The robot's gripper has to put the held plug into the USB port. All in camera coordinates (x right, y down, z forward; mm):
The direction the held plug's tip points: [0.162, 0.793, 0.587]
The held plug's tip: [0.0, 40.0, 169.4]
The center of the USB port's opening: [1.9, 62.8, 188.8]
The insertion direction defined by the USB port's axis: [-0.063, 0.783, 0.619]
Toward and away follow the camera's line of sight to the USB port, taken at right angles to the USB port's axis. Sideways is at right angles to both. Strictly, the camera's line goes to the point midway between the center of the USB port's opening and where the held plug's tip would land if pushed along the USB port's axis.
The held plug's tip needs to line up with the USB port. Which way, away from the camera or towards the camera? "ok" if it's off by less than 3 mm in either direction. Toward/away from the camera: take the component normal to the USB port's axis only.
ok
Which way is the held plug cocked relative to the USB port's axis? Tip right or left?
Right
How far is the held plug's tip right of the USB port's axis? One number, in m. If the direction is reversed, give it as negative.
-0.0037
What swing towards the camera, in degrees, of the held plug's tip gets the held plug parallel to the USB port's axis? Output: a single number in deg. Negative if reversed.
-1
